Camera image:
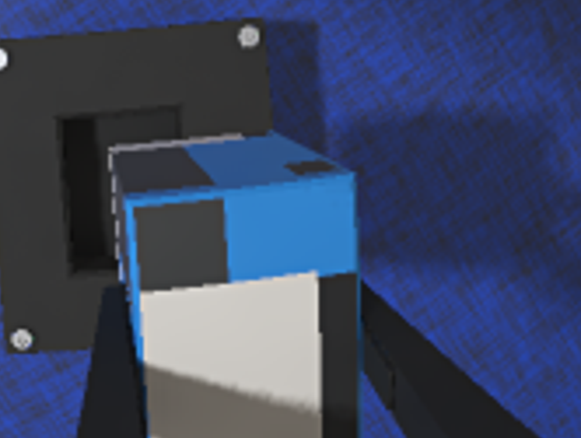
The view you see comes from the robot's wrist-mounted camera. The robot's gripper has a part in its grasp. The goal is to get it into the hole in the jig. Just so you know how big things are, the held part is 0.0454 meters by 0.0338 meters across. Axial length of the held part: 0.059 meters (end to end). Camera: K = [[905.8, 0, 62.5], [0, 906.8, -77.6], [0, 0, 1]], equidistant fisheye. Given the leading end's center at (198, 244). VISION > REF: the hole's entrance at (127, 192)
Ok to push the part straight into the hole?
No. Shift the part 10 mm to the left and 3 mm toward the bottom of the picture. Then guide it straight in.
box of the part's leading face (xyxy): [113, 134, 277, 348]
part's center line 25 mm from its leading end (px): (216, 275)
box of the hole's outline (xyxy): [60, 108, 191, 273]
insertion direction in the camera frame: [0.01, 0.12, 0.99]
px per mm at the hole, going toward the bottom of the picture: 3.3

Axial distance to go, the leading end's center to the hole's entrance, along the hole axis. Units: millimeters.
Hard to tell when looking along the axis: probably 65 to 93 mm. A side view would settle it.
